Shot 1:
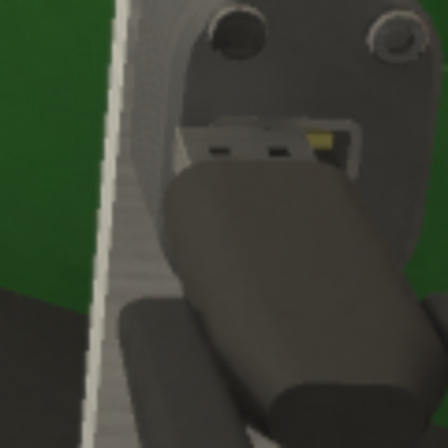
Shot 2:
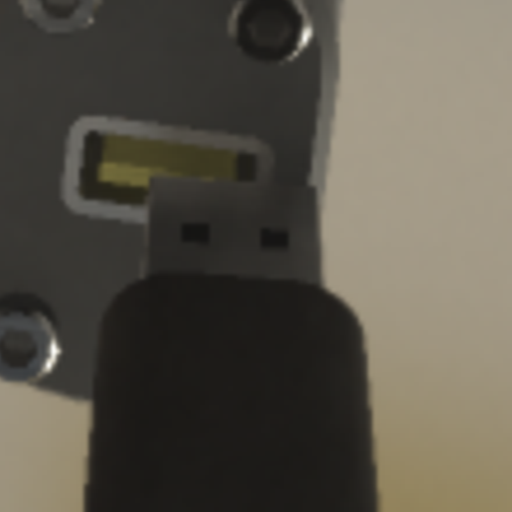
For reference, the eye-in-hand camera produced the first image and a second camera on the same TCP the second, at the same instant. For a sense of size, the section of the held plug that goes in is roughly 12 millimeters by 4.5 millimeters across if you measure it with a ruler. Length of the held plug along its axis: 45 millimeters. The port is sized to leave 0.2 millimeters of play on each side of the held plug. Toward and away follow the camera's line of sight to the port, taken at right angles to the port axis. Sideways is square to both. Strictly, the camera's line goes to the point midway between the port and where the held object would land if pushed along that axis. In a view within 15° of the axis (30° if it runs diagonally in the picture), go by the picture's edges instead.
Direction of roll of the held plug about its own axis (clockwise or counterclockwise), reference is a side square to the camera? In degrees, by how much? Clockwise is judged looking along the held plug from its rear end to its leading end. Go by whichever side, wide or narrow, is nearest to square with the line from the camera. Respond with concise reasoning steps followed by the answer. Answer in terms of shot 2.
Across its leading end, its midline runs from [147, 202] to [316, 215]
Square to the camera, that would run from [146, 209] to [317, 208]
So it's rolled about 5° clockwise
So: Clockwise, 5 degrees
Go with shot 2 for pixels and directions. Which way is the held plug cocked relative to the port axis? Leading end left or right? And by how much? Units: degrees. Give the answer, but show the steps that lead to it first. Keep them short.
Leading end at [232, 209]
20 mm back along its center line: [232, 441]
If it were straight, that would be at [218, 433]
The difference has a component of 13.8 px right
At about 16.48 px/mm, that's 13.8 / 16.48 = 0.8 mm
Its rear end leans asin(0.8 / 20) = 2° that way, so its leading end points left
So: Left, 2 degrees
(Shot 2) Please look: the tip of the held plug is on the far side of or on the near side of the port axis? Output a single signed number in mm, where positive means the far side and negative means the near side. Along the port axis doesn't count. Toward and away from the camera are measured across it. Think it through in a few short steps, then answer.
Shot 2: leading end at [232, 209], port at [167, 175]
Shot 1: leading end at [237, 148], port at [283, 152]
Let g be the gap along the axis, d the offset away from shot 2's camera, and s the offset to the right in shot 2
s ≈ 4.7 mm
In shot 2 it looks 1.5 mm out along the axis: 0.56 g + 0.83 d - 0.02 s = 1.5
In shot 1 it looks -2.1 mm out along the axis: 0.48 g - 0.77 d - 0.42 s = -2.1
Solving: g = 1.4 mm, d = 1.0 mm
So: 1.0
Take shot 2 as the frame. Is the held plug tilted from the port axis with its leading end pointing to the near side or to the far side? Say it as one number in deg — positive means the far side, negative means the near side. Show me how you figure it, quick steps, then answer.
Leading end at [232, 209]
20 mm back along its center line: [232, 441]
If it were straight, that would be at [218, 433]
The difference has a component of 7.1 px to the far side
At about 16.23 px/mm, that's 7.1 / 16.23 = 0.4 mm
Its rear end leans asin(0.4 / 20) = 1° that way, so its leading end points to the near side
So: -1
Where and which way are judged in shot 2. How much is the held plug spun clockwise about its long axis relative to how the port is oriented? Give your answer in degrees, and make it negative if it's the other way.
-2
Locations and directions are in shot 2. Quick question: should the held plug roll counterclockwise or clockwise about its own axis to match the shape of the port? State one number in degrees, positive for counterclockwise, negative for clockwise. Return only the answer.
-2
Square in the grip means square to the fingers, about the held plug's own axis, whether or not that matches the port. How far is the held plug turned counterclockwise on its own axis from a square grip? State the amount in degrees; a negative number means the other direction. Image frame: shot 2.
0
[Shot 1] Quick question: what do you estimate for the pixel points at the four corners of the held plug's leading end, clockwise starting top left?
[174, 125], [303, 127], [300, 171], [172, 168]
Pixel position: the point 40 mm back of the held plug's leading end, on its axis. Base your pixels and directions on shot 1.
[331, 382]
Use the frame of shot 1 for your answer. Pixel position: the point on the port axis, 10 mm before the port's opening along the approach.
[309, 201]
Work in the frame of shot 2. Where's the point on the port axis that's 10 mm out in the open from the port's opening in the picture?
[157, 276]
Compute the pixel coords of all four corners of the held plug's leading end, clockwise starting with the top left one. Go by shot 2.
[149, 171], [319, 184], [314, 246], [144, 233]
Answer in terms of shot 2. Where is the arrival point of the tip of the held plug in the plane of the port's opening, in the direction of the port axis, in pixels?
[232, 196]
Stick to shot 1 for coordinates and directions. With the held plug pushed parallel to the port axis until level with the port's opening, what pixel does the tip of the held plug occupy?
[234, 142]
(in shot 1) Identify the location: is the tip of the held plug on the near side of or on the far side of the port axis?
Near side
